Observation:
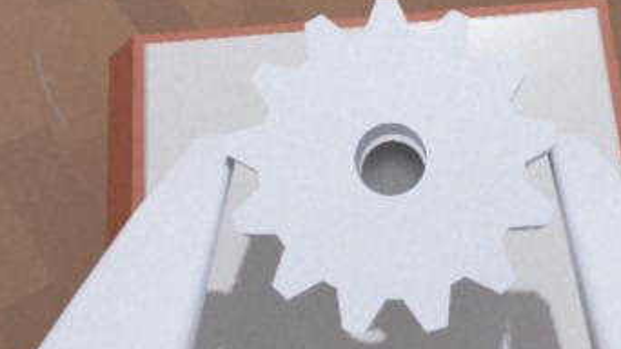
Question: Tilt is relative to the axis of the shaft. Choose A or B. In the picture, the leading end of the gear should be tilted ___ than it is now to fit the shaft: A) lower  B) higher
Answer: A
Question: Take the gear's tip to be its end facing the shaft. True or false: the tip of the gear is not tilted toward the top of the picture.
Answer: False
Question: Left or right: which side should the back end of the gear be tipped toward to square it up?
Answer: Right
